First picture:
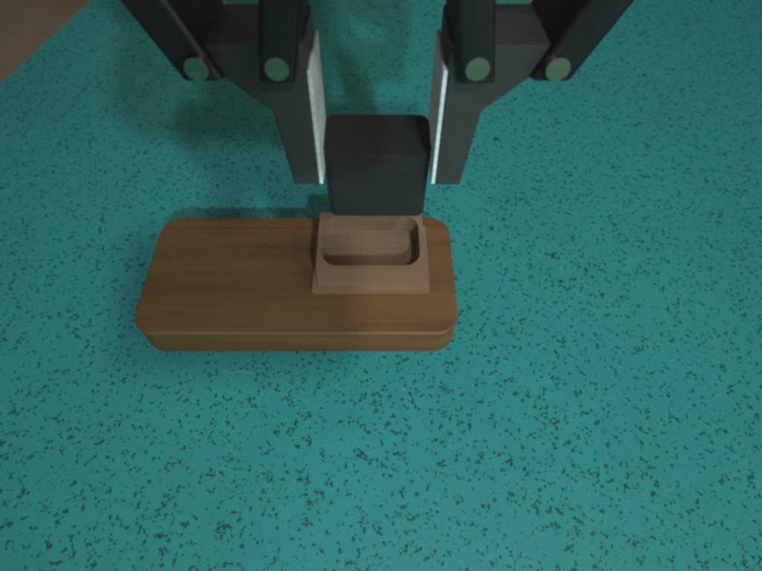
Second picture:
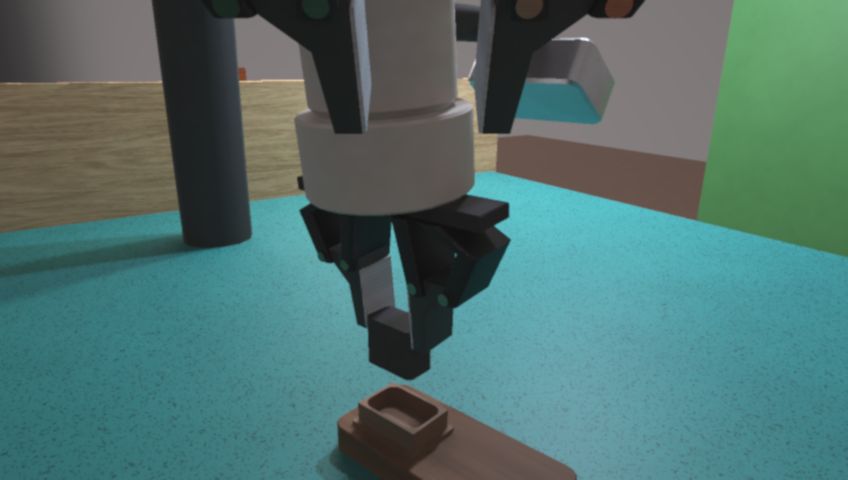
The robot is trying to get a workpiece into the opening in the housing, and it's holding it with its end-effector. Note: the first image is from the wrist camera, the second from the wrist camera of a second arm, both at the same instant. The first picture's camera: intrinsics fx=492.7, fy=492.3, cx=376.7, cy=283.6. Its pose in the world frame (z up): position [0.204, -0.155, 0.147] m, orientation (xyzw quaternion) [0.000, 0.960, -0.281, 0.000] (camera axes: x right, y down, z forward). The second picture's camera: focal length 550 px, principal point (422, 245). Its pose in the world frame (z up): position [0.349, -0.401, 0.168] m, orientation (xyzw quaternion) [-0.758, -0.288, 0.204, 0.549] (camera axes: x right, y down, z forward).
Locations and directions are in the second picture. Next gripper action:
It's lined up and straight, so push it straight in.
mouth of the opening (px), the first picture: (370, 239)
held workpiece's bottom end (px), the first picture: (376, 195)
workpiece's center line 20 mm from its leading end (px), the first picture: (377, 139)
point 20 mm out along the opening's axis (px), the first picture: (370, 196)
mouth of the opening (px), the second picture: (402, 406)
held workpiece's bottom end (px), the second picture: (399, 364)
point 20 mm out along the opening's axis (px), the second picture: (402, 366)
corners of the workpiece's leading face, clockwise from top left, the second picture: (366, 360), (390, 348), (433, 367), (409, 382)
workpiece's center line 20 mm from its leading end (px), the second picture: (398, 322)
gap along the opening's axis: 20.2 mm
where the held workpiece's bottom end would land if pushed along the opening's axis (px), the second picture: (399, 404)
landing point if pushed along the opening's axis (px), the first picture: (376, 239)
